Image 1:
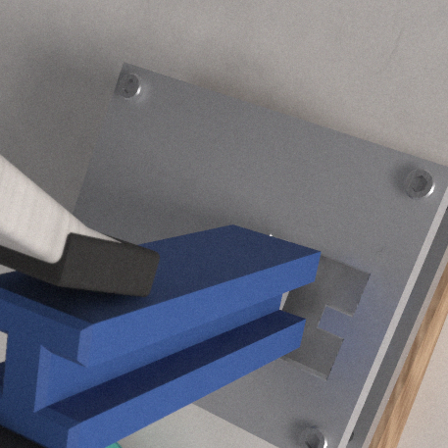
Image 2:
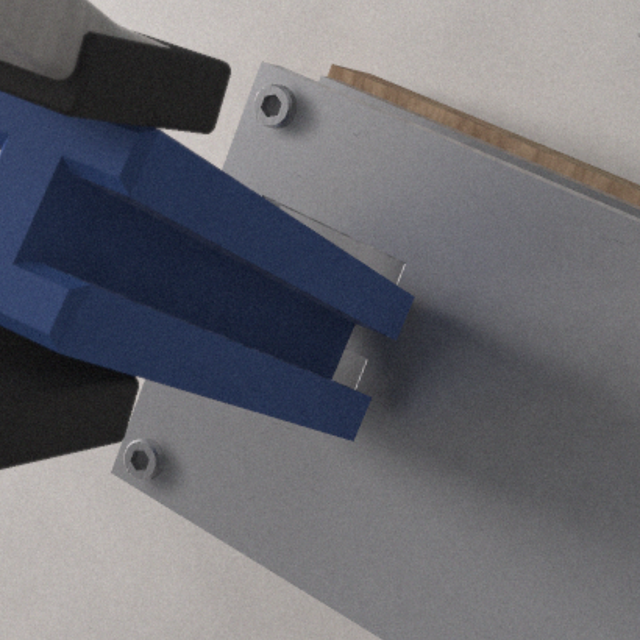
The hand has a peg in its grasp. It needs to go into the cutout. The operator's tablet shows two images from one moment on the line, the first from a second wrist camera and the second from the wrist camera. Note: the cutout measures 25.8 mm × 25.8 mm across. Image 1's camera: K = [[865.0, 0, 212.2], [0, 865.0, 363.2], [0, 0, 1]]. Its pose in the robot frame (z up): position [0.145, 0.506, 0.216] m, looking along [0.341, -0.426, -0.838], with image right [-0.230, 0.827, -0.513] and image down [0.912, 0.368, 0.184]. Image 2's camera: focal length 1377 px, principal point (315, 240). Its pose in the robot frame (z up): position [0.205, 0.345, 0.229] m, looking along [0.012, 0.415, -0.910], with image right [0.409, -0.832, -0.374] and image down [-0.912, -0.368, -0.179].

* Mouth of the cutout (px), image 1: (298, 306)
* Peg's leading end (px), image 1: (268, 284)
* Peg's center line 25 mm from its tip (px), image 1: (213, 304)
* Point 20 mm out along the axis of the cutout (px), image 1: (263, 301)
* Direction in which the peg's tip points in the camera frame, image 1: [0.51, -0.24, 0.83]
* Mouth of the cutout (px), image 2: (302, 307)
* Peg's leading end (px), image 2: (321, 342)
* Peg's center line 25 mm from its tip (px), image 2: (253, 310)
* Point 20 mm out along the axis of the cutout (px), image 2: (236, 313)
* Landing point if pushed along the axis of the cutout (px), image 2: (334, 340)
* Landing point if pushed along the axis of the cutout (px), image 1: (276, 286)
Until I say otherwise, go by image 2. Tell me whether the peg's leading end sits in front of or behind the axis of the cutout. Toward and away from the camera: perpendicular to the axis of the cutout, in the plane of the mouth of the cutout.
In front
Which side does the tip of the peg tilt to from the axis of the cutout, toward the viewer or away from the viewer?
Away
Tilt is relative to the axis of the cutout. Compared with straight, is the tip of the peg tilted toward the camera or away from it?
The tip is tilted 7° away from the camera.
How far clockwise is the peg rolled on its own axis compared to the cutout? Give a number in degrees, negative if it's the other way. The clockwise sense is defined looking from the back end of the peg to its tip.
-4
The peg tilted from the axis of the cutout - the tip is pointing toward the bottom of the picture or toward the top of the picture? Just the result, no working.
Down
